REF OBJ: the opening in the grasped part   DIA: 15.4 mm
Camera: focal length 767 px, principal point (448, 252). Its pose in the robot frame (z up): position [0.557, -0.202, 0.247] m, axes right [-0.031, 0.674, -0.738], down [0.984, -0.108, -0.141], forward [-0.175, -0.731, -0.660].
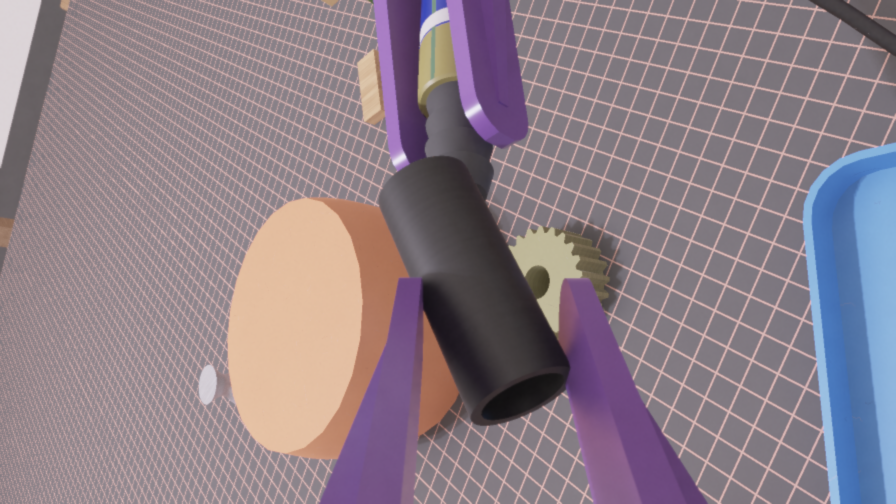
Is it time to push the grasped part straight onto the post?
Not yet. Tilt the grasped part's tail end 22° to the left, pivoting on its leading end. Move the grasped part 7 mm to the right and 7 mm away from the viewer. Then slide it straight on.

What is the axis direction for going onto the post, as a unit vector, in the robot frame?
[-0.92, -0.30, -0.24]

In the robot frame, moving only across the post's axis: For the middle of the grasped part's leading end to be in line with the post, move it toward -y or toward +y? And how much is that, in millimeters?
0 mm

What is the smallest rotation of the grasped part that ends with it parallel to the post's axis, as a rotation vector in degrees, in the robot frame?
[8, -14, -14]

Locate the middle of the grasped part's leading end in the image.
(423, 188)

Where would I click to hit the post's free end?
(459, 196)

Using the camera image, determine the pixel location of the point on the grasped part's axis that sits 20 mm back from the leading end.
(461, 267)

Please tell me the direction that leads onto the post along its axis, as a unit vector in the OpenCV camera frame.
[0.00, -0.84, 0.54]

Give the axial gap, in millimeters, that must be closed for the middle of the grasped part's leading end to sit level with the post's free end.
4 mm

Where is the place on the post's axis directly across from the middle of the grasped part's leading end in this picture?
(459, 210)

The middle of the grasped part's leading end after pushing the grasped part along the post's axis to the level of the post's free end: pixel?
(424, 174)
